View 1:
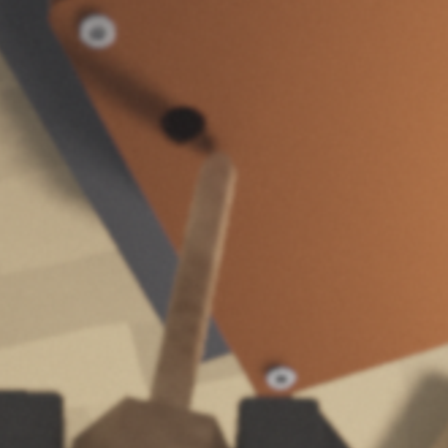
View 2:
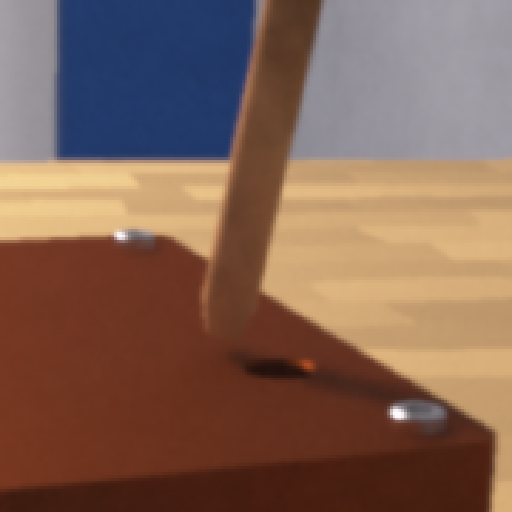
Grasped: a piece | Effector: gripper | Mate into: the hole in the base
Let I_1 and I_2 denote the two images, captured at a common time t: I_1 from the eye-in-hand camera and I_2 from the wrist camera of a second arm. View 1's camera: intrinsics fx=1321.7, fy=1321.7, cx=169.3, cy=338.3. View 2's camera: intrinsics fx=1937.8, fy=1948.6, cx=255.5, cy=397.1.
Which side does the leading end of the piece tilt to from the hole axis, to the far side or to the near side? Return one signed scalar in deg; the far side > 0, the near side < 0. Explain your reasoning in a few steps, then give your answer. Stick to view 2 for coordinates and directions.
If it were straight, the piece would be seen about 75° from end-on
It's seen about 75° from end-on
Its rear end leans 75 - 75 = 0°
So: 0
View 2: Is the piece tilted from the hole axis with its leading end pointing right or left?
left
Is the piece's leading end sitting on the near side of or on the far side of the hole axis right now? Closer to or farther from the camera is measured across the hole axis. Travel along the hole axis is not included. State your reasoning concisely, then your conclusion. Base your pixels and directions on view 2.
View 2: leading end at (222, 333), hole at (278, 367)
View 1: leading end at (219, 161), hole at (183, 125)
Let g be the gap along the axis, d the offset away from view 2's camera, and s the offset to the right in view 2
s ≈ -5.2 mm
In view 2 it looks 2.9 mm out along the axis: 0.96 g + 0.27 d = 2.9
In view 1 it looks 5.3 mm out along the axis: 0.55 g + 0.83 d - 0.05 s = 5.3
Solving: g = 1.6 mm, d = 5.0 mm
So: far side
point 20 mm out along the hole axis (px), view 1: (188, 211)
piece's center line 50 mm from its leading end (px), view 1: (168, 408)
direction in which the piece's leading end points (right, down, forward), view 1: [0.15, -0.66, 0.73]
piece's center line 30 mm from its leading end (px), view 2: (292, 5)
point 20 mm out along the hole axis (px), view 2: (287, 143)
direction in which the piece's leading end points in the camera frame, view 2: [-0.21, 0.93, 0.29]
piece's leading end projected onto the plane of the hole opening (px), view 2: (222, 351)
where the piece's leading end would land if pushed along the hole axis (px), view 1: (219, 154)
